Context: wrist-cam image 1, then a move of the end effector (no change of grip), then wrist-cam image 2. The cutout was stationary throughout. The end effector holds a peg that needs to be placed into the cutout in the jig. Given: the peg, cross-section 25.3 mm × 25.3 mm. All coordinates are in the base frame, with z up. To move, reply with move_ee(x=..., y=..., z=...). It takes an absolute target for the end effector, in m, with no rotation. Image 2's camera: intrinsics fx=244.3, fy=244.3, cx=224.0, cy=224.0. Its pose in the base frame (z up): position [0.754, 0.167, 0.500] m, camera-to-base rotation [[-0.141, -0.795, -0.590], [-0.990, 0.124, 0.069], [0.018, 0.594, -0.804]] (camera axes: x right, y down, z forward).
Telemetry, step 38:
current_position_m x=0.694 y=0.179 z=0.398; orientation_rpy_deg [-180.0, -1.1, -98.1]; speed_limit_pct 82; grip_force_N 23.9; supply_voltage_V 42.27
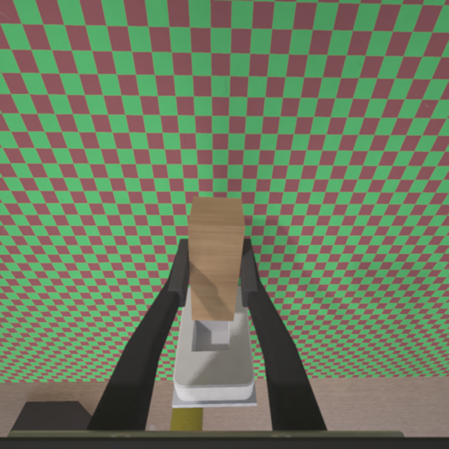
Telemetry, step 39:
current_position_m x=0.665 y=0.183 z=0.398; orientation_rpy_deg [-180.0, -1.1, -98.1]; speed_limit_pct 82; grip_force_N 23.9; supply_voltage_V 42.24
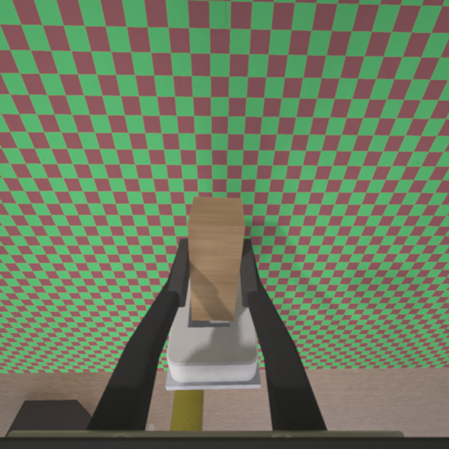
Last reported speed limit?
82%

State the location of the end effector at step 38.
x=0.694 y=0.179 z=0.398
